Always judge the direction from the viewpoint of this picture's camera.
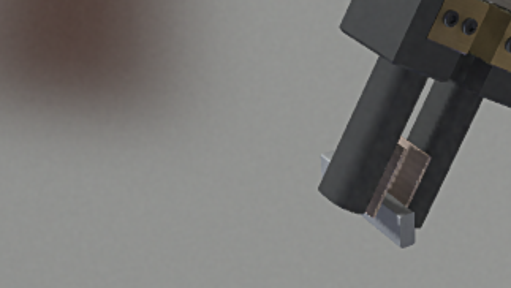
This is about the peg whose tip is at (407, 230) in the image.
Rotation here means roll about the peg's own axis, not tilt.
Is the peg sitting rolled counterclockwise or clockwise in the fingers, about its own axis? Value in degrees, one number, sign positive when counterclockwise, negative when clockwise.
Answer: 31
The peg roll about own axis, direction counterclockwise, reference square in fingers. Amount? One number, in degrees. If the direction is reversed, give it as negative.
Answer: 31
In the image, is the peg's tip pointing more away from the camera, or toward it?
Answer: Toward
